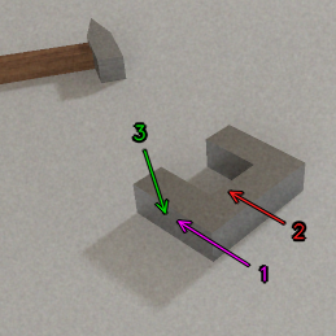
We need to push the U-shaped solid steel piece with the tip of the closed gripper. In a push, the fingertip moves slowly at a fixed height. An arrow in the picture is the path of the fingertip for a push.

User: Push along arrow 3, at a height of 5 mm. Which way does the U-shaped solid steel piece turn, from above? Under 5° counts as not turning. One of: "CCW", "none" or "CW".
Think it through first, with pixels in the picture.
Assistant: The push goes from (144, 150) to (165, 212).
In the picture, it goes mostly down.
The center of mass is at (227, 190). Projected to the push's height, it's at (228, 199).
The push's line passes left of the center of mass.
Pushing down, left of the center of mass, turns it counterclockwise.
Answer: CCW
